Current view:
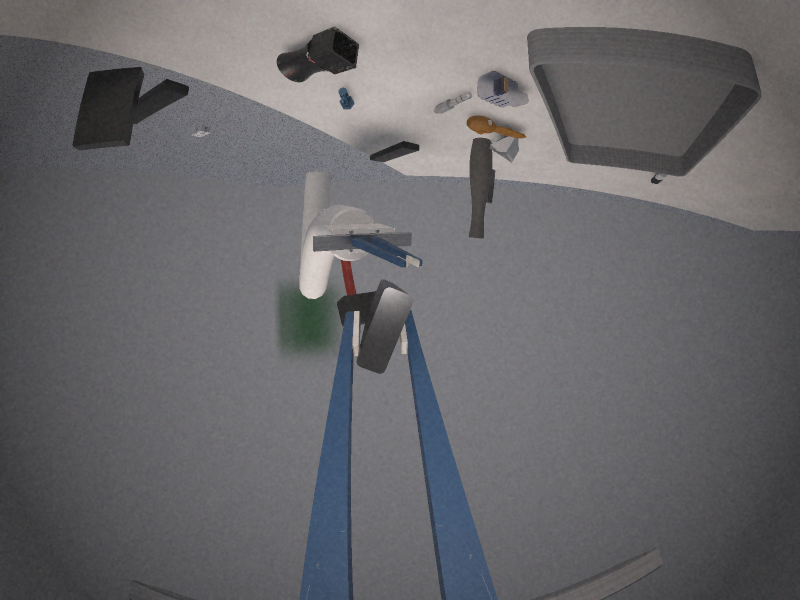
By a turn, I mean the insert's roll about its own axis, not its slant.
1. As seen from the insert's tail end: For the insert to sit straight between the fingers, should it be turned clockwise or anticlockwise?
Anticlockwise
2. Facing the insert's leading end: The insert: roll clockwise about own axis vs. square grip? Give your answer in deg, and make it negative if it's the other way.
-24
